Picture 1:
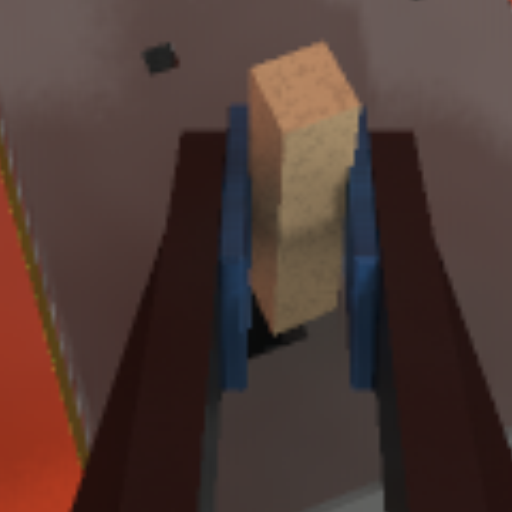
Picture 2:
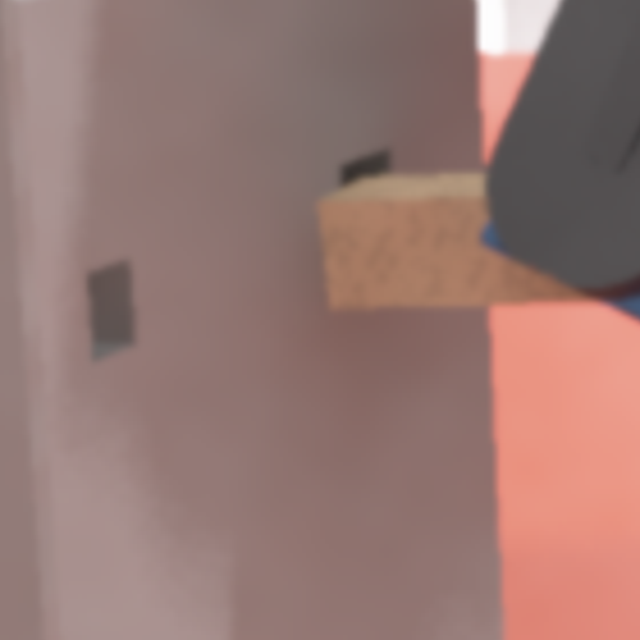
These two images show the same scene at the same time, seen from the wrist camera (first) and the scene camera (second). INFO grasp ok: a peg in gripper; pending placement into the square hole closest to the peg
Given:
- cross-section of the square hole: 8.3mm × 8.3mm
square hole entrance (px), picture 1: (261, 316)
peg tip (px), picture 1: (290, 292)
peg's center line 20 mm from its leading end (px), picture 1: (296, 204)
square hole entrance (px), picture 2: (367, 213)
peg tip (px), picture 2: (347, 242)
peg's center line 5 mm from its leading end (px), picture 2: (413, 240)
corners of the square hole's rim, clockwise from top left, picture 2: (339, 165), (389, 147), (394, 259), (345, 279)
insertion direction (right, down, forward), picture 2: [-0.78, -0.05, 0.62]
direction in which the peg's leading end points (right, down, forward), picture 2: [-0.77, -0.01, 0.63]
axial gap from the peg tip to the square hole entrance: 0.0003 m
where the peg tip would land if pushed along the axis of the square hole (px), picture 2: (343, 242)
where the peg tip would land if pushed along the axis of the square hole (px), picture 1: (290, 293)
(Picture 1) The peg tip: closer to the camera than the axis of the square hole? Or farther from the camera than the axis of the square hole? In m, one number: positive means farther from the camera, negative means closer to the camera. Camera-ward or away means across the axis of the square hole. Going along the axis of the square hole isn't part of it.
0.0028
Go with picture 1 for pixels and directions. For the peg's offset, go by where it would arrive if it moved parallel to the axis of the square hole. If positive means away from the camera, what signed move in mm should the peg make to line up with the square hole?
-2.8 mm
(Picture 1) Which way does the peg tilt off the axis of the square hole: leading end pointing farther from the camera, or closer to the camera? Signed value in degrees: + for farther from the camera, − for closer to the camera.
2
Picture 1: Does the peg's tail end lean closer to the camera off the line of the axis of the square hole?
yes
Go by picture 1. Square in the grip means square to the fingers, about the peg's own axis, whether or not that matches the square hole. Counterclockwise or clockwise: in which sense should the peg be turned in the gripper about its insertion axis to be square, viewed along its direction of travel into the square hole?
Clockwise
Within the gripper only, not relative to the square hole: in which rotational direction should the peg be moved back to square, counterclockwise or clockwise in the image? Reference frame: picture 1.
Clockwise
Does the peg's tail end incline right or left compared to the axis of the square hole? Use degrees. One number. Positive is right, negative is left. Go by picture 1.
1
